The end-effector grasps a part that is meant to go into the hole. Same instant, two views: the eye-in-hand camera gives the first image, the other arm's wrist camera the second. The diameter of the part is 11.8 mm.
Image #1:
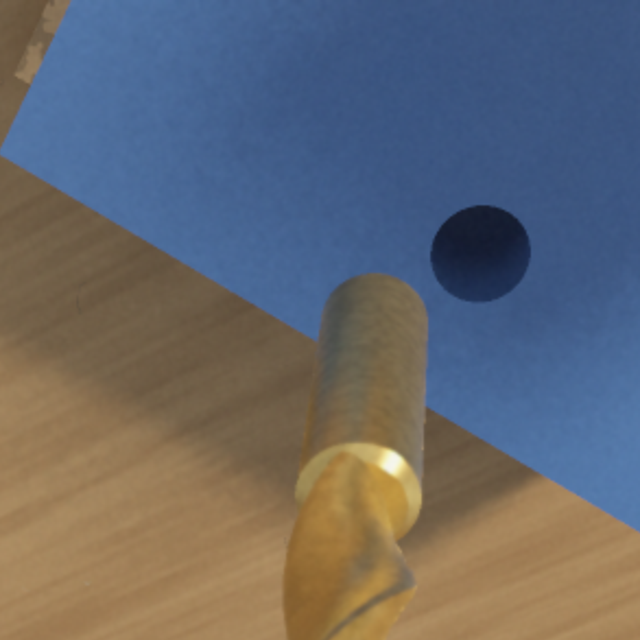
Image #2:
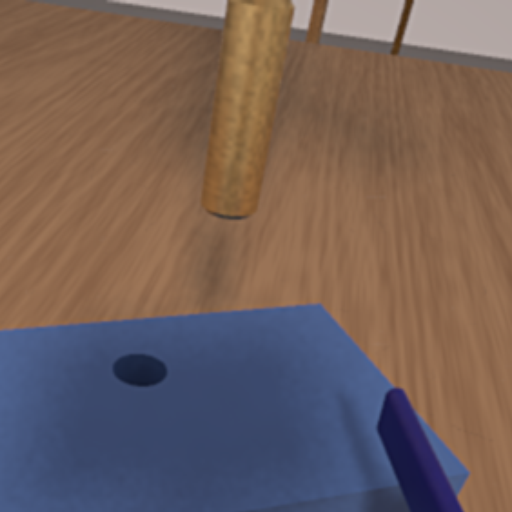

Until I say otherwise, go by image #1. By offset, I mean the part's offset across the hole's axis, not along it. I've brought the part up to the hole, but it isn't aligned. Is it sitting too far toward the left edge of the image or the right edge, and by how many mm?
The left edge, 13 mm
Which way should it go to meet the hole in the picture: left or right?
Right
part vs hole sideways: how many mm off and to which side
13 mm, left
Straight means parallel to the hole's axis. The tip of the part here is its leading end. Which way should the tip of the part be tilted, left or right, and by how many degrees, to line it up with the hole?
Left, 3 degrees
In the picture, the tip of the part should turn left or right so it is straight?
left
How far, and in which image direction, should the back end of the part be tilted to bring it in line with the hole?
3° to the right
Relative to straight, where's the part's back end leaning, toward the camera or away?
It's leaning away from the camera.
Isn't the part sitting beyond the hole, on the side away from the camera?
No
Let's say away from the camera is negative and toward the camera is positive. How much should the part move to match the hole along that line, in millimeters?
-10 mm
